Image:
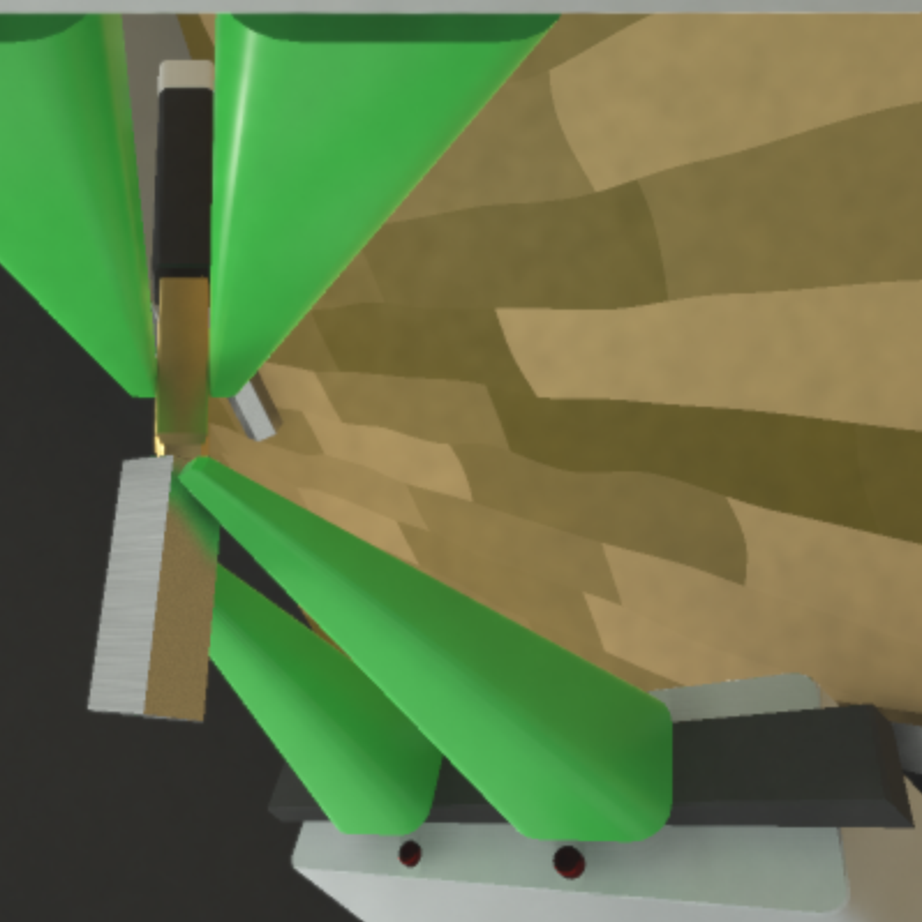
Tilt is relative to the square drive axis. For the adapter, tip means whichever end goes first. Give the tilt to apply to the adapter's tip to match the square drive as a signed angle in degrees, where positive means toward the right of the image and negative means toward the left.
-5°

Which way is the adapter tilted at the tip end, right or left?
Right

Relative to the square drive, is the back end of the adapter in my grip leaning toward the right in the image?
No

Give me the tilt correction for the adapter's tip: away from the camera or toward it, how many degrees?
Away from the camera, 7°

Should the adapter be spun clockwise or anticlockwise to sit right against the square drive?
clockwise

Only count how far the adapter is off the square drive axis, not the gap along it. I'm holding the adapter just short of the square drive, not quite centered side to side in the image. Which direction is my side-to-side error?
Leftward.
